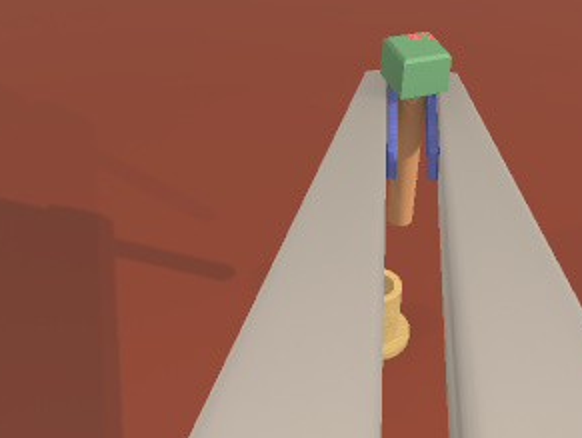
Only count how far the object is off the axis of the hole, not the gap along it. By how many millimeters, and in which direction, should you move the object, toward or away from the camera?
6 mm toward the camera
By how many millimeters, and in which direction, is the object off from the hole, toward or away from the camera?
6 mm away from the camera
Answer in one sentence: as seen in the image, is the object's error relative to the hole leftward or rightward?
Its error is rightward.
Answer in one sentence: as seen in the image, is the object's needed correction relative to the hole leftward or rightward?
Its needed correction is leftward.
